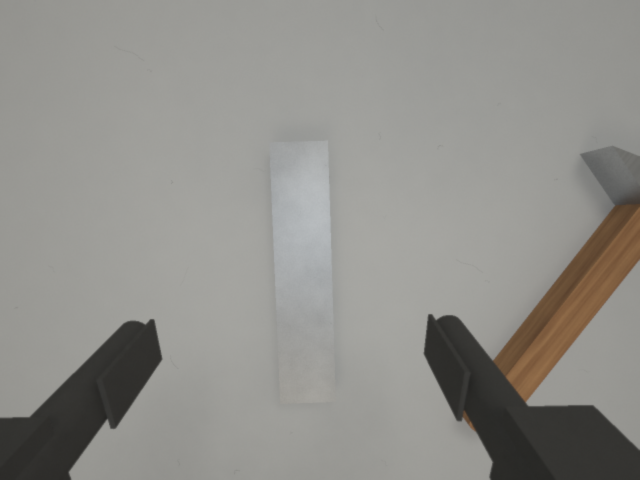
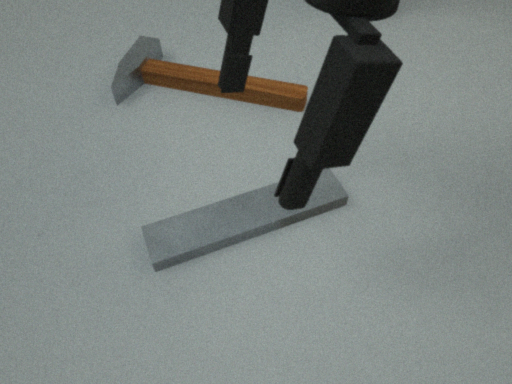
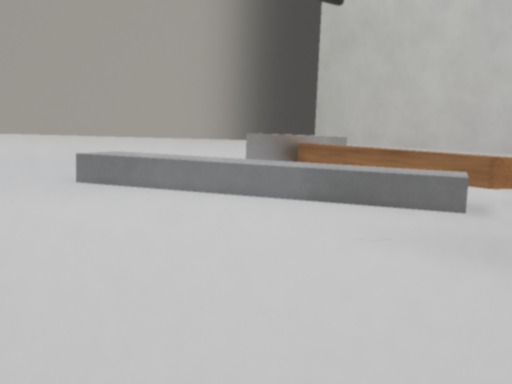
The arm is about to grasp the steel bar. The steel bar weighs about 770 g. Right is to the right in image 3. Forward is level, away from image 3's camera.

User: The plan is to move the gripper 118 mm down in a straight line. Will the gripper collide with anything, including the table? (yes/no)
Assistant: yes
